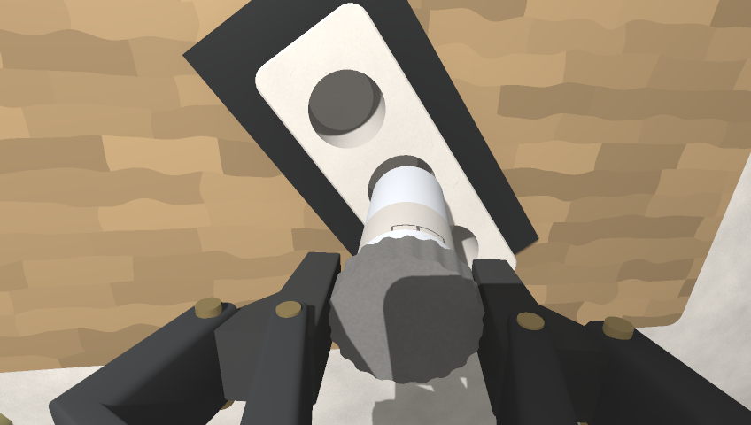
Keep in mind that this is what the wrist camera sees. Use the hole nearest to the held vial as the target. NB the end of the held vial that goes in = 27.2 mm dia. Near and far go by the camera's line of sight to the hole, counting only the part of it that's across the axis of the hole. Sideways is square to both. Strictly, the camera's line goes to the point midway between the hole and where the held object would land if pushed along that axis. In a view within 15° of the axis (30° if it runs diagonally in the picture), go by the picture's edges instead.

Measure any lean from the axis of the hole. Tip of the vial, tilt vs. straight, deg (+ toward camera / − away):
-6.9°
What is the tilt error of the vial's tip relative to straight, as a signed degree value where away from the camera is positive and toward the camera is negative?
+6.9°
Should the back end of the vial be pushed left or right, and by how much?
Right, 11.1°
